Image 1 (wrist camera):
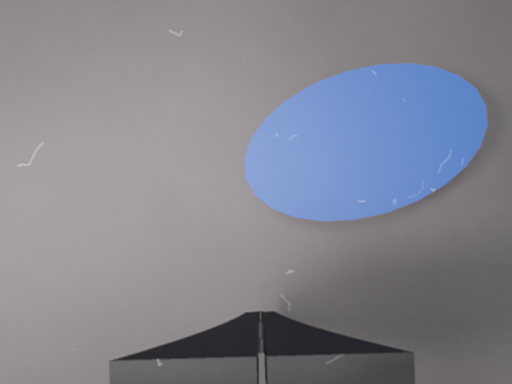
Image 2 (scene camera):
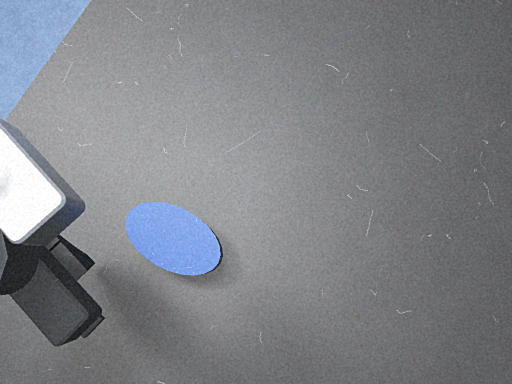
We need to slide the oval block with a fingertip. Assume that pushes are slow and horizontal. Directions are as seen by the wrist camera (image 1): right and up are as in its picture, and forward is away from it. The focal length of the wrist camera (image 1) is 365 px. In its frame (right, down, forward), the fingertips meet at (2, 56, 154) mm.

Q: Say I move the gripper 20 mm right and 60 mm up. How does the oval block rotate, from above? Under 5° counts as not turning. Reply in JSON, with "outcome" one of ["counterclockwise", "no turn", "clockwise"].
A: {"outcome": "clockwise"}

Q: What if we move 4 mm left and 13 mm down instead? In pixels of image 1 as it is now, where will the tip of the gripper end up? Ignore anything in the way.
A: (252, 355)

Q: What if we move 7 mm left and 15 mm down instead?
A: (245, 359)
